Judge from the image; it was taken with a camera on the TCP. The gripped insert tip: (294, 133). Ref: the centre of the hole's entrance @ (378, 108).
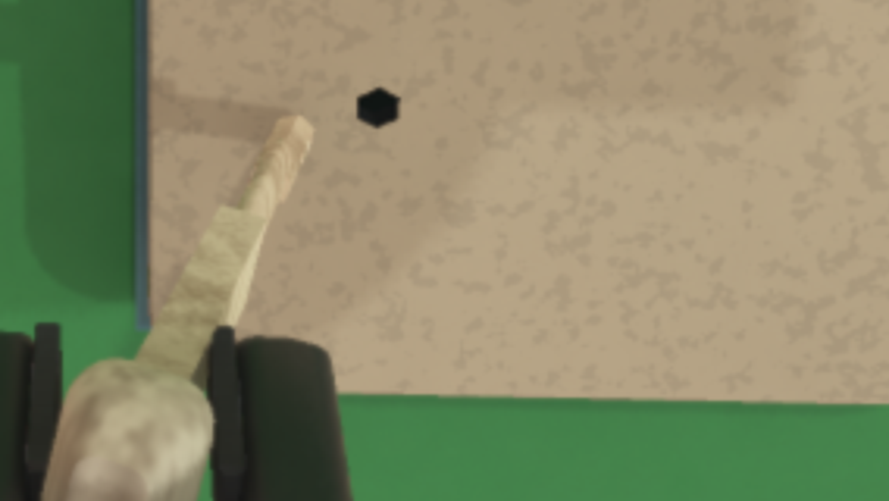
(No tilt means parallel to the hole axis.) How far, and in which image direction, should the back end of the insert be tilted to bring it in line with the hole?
10° to the right

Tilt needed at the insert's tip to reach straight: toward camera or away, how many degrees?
Toward, 15°

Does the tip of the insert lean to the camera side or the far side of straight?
It leans to the far side, by 15°.

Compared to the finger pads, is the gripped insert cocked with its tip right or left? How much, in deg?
right, 13 deg

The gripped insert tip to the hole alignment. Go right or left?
right

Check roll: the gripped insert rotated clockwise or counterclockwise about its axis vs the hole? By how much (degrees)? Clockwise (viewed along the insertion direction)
clockwise, 12 deg

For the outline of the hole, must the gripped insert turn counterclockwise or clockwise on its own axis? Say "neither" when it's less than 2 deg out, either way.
counterclockwise

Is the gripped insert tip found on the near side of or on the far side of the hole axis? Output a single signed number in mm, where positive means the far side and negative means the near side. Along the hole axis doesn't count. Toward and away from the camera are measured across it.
0.4
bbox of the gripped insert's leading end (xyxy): [275, 114, 314, 151]
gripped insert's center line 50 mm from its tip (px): (183, 353)
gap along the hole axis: 1.3 mm
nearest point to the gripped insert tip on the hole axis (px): (379, 115)
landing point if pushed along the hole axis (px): (293, 125)
